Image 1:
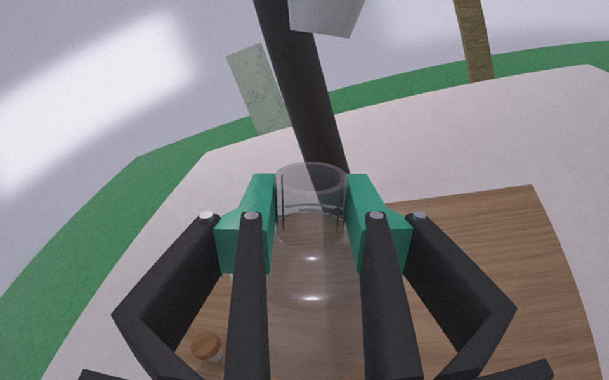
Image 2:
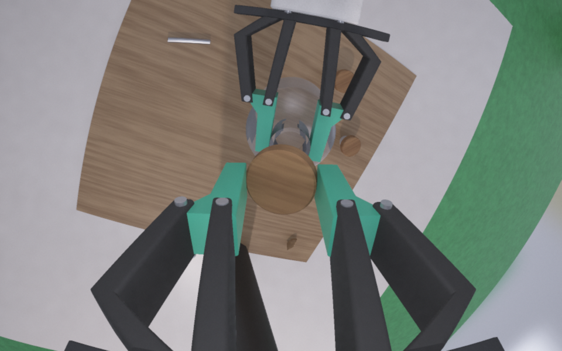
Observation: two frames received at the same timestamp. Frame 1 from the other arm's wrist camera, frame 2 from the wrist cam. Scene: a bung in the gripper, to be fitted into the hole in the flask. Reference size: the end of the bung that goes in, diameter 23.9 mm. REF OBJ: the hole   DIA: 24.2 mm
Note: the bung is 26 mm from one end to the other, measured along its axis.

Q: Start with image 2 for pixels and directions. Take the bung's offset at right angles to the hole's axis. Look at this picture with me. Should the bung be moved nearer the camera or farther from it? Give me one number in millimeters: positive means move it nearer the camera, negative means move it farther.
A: -12.4 mm
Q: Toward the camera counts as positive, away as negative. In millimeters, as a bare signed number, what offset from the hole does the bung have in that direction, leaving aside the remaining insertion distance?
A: 12.4
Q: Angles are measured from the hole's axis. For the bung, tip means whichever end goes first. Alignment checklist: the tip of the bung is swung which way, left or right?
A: right
